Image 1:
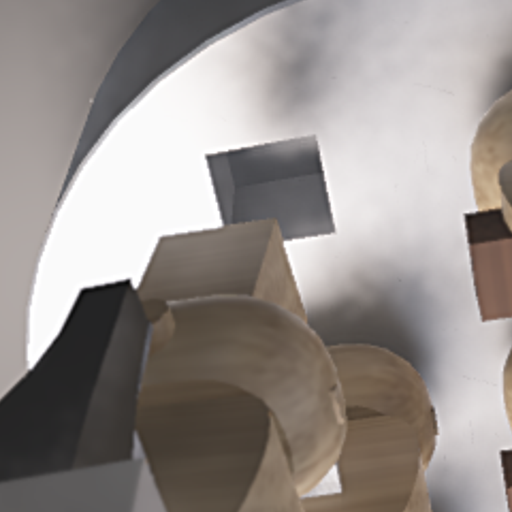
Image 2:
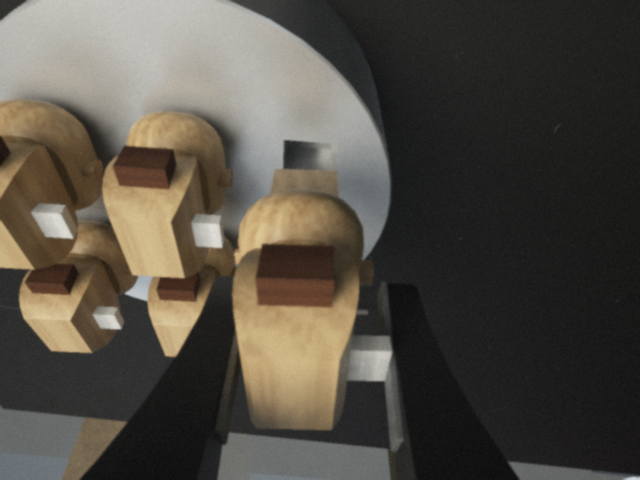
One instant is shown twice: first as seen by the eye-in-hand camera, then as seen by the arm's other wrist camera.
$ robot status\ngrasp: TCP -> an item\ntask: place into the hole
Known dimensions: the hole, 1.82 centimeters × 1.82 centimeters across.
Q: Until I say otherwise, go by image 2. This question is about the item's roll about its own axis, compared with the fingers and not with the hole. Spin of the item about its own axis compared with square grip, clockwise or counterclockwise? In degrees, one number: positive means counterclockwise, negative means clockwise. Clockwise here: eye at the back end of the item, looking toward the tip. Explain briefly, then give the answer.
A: Across its tip, its midline runs from (277,193) to (333,195)
Square in the fingers, that would run from (277,193) to (333,195)
So it's rolled about 0°
So: 0

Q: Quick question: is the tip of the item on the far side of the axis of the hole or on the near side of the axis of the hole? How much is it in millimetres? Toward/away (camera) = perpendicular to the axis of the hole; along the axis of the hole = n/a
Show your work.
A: Image 2: tip at (305,194), hole at (309,164)
Image 1: tip at (235,274), hole at (271,194)
Let g be the gap along the axis, d the offset away from image 2's camera, and s the offset to the right in image 2
s ≈ -0.7 mm
In image 2 it looks 9.1 mm out along the axis: 0.6 g + 0.8 d = 9.1
In image 1 it looks -4.7 mm across the axis (right is positive): 0.96 d - 0.28 s = -4.7
Solving: g = 22.0 mm, d = -5.1 mm
So: Near side, 5.1 mm

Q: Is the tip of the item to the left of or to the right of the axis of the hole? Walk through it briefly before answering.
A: Tip at (305,194), hole at (309,164)
Gap along the axis ≈ 21.8 mm
Pushed straight in, it lands at (307,151)
Its miss has a component of 2.0 px left
Scale that way ≈ 2.91 px/mm
Offset = 2.0 / 2.91 = 0.7 mm
So: Left

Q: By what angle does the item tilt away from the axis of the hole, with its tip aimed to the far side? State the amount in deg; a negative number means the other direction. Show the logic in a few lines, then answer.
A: If it were straight, the item would be seen about 41° from end-on
It's seen about 33° from end-on
Its back end leans 41 - 33 = 8° to the near side, so its tip points to the far side
So: 8

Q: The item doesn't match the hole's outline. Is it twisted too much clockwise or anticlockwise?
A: anticlockwise

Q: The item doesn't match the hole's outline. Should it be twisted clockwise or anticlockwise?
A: clockwise
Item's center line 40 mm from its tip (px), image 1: (173,457)
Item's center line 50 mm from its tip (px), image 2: (297,326)
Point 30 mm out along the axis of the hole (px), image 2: (306,225)
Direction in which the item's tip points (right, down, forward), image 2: [0.01, -0.63, 0.77]
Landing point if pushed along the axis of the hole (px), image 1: (241,204)

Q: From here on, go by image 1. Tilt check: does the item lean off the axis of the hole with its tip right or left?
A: Right
